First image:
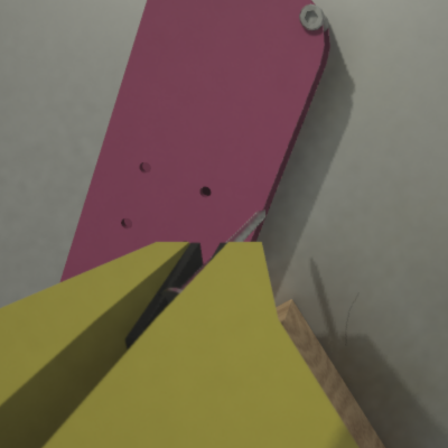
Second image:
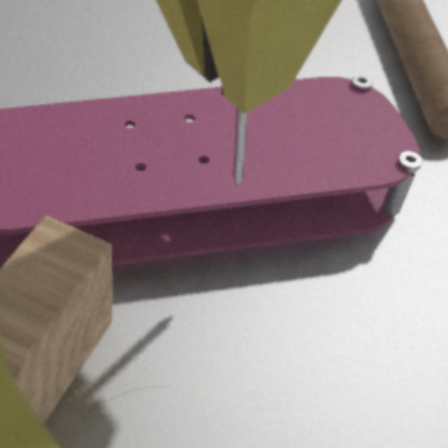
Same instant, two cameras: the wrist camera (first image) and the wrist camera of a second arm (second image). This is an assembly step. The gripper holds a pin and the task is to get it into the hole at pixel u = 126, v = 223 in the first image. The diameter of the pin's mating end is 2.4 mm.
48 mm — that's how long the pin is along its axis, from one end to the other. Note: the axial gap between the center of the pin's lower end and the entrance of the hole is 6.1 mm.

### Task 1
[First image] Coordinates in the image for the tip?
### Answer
(264, 210)
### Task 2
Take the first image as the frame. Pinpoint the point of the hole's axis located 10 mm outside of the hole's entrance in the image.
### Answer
(106, 236)
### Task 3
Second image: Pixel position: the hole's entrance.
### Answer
(130, 124)
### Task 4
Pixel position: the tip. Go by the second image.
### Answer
(237, 187)
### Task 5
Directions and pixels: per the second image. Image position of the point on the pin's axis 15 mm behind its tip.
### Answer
(240, 136)
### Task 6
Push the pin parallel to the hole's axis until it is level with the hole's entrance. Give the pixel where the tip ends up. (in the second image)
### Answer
(234, 205)
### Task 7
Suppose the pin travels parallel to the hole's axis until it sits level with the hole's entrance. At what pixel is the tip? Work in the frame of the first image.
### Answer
(269, 204)
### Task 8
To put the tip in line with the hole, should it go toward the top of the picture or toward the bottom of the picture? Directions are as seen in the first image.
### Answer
down
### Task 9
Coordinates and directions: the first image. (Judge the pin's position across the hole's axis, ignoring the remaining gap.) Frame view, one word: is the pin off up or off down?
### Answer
up
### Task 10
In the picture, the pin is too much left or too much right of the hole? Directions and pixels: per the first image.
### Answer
Too much right
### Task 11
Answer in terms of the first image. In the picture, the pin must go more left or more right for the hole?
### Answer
More left
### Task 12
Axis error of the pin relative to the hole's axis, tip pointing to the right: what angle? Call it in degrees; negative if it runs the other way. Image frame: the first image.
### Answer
+5
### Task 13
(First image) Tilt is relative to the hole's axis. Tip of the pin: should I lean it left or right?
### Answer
Left.
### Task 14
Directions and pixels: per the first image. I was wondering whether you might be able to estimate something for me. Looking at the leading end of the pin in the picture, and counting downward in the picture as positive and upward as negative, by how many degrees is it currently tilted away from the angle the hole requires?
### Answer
-2°
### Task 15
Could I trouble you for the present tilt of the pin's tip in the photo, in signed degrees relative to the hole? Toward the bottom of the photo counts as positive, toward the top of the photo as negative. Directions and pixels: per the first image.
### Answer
-2°
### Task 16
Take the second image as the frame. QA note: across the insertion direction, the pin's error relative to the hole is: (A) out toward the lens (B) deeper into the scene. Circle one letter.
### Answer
A
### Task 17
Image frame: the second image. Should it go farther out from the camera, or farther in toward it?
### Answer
Farther out from the camera, 25.2 mm.
